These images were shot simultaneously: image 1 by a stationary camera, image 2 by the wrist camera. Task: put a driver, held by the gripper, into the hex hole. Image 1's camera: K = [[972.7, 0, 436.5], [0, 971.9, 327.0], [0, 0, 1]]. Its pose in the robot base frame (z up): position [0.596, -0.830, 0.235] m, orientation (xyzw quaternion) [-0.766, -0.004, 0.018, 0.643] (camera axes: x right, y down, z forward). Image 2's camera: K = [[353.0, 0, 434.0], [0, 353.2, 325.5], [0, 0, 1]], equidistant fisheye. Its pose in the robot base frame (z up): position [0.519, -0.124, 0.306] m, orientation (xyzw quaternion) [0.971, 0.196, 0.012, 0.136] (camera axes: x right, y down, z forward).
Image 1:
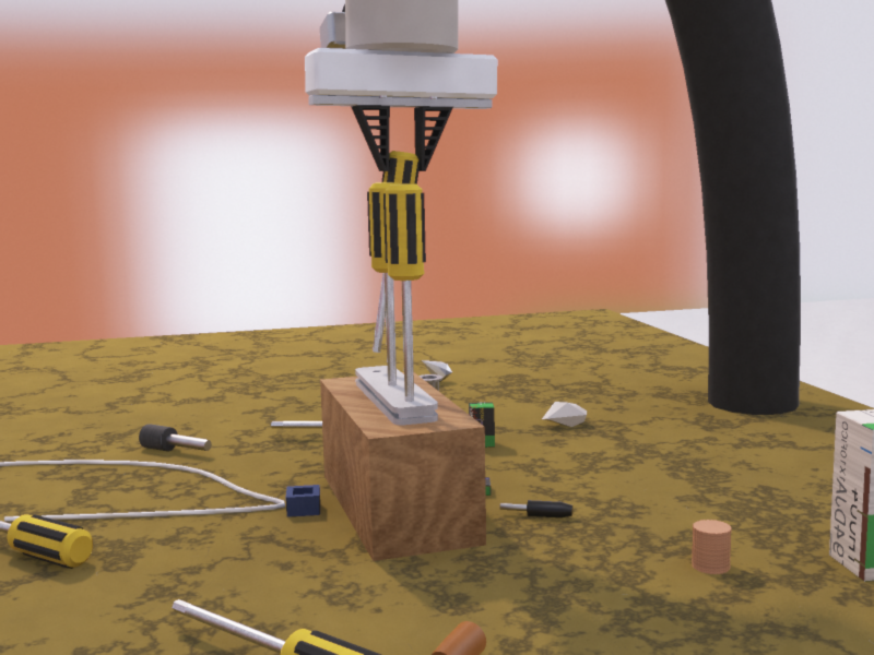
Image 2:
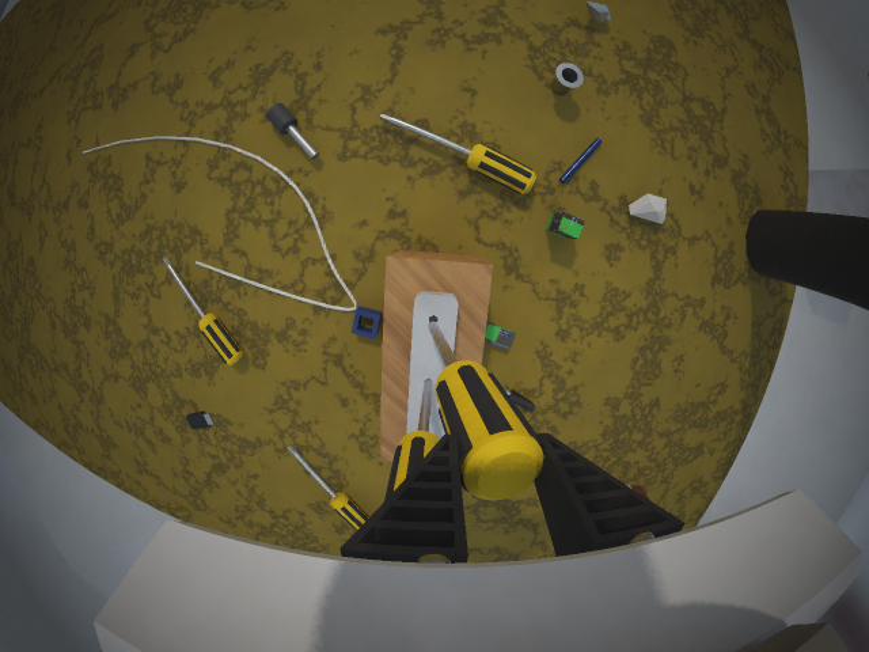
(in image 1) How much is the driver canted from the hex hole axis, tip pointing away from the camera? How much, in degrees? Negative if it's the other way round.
-2
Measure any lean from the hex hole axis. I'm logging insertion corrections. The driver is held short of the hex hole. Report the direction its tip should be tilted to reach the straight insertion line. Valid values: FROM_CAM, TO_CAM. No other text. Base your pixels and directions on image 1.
FROM_CAM
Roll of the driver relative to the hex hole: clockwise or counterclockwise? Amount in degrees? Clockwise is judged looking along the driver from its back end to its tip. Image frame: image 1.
Unclear from this view: somewhere between 3° clockwise and 33° counterclockwise. A closer look or another angle would help.
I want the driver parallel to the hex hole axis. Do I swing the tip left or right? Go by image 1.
Right
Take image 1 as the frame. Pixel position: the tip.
(376, 351)
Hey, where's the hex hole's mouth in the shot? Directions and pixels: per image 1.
(377, 371)
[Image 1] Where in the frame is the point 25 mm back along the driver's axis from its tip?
(381, 315)
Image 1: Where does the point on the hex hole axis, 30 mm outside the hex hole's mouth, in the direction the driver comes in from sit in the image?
(375, 328)
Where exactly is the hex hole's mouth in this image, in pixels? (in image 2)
(433, 319)
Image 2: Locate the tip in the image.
(432, 325)
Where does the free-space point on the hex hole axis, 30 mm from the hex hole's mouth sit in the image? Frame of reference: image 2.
(431, 333)
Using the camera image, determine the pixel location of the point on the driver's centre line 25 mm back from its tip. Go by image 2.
(439, 338)
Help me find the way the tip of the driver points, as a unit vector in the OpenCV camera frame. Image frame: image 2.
[-0.14, -0.27, 0.95]
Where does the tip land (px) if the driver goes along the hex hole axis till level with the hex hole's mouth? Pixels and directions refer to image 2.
(433, 319)
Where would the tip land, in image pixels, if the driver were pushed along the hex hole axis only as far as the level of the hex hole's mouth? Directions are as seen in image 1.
(377, 371)
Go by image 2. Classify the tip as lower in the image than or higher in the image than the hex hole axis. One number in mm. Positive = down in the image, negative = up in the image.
-0.1
